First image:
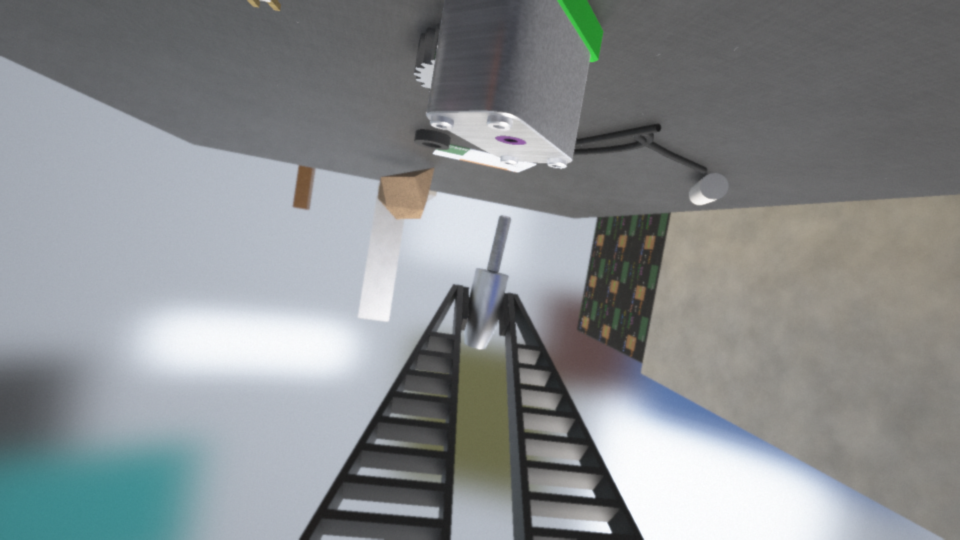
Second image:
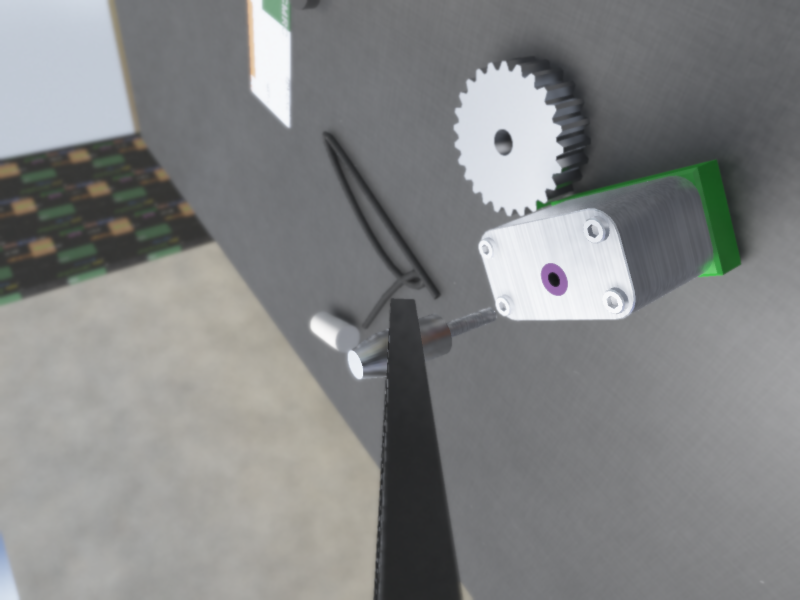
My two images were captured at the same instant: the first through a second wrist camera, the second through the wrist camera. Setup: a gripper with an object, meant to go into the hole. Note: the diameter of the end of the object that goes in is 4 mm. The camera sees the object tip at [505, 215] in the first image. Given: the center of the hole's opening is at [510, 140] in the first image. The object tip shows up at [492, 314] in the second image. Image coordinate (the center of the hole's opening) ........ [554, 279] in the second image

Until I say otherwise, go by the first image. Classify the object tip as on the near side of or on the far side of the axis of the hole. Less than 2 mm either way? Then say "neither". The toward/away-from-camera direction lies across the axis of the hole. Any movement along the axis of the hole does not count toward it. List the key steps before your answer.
The first image: tip at [505, 215], hole at [510, 140]
The second image: tip at [492, 314], hole at [554, 279]
Let g be the gap along the axis, d the offset away from the first image's camera, and s the offset to the right in the first image
s ≈ 2.3 mm
In the first image it looks 22.4 mm out along the axis: 0.97 g + 0.24 d = 22.4
In the second image it looks 1.4 mm across the axis (down is positive): -0.69 d + 0.73 s = 1.4
Solving: g = 23.0 mm, d = 0.4 mm
Answer: neither

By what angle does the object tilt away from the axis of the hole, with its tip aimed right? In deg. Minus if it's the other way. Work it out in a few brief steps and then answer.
Tip at [505, 215]
30 mm back along its center line: [483, 308]
If it were straight, that would be at [489, 310]
The difference has a component of 6.2 px left
At about 3.17 px/mm, that's 6.2 / 3.17 = 2.0 mm
Its rear end leans asin(2.0 / 30) = 4° that way, so its tip points right
Answer: 4

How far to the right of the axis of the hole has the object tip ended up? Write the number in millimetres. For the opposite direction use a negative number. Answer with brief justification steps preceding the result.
Tip at [505, 215], hole at [510, 140]
Gap along the axis ≈ 22.9 mm
Pushed straight in, it lands at [518, 142]
Its miss has a component of 7.6 px right
Scale that way ≈ 3.25 px/mm
Offset = 7.6 / 3.25 = 2.3 mm
Answer: 2.3

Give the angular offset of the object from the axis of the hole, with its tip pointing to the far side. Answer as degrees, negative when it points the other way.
-2
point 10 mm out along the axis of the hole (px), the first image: [505, 172]
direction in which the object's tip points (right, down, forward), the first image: [0.23, -0.97, -0.09]
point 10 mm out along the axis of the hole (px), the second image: [529, 291]
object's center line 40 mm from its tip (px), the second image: [363, 361]
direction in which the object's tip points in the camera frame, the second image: [0.83, -0.26, 0.50]
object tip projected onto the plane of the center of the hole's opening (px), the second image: [551, 285]

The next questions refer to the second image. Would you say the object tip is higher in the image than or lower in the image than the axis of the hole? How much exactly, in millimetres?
lower, 1.3 mm

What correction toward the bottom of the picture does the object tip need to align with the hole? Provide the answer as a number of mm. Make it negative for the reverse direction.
-1.3
